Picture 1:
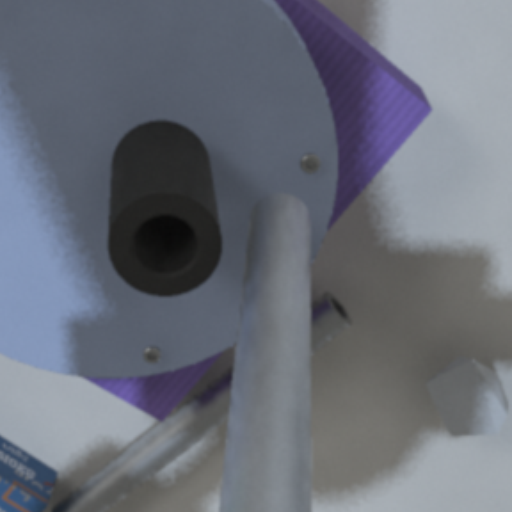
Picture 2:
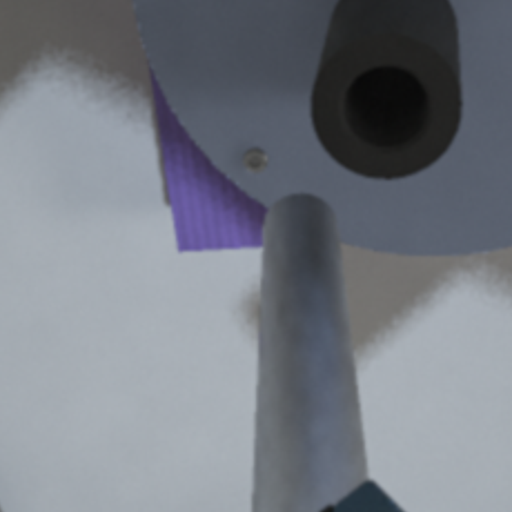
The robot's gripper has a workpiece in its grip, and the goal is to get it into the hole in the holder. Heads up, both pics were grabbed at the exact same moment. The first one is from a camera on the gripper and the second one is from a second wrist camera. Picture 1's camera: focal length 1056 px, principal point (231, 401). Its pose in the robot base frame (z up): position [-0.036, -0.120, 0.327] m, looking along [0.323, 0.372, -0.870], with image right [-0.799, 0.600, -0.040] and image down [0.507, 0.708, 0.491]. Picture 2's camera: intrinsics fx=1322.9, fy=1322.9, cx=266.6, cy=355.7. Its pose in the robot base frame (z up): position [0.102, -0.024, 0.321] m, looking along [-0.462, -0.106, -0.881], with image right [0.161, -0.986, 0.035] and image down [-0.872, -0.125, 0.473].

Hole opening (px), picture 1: (165, 246)
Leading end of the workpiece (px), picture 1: (279, 221)
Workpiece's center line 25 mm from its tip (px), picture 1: (277, 272)
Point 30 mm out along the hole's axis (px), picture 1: (168, 310)
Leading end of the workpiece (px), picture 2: (300, 229)
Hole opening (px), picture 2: (385, 108)
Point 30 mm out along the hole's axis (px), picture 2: (379, 171)
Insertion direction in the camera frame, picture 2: [0.11, -0.48, 0.87]
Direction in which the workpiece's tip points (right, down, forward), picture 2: [0.01, -0.41, 0.91]
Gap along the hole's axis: 0.21 cm
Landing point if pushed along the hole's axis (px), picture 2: (301, 224)
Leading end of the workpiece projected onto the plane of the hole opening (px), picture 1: (278, 217)

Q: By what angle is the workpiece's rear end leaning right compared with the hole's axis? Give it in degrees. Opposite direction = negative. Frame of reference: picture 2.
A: 5.0

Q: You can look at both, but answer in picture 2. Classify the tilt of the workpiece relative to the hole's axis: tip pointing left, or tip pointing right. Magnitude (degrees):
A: 5.0° left

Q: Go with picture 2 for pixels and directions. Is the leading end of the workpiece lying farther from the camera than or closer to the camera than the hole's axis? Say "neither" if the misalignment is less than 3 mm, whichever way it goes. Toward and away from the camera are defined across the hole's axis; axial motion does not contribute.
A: Farther

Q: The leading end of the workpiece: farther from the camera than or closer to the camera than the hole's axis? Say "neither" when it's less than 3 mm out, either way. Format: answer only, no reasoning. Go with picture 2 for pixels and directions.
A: Farther

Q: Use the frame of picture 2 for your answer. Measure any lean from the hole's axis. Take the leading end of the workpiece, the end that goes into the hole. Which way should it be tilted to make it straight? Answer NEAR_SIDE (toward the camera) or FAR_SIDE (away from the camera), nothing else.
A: NEAR_SIDE
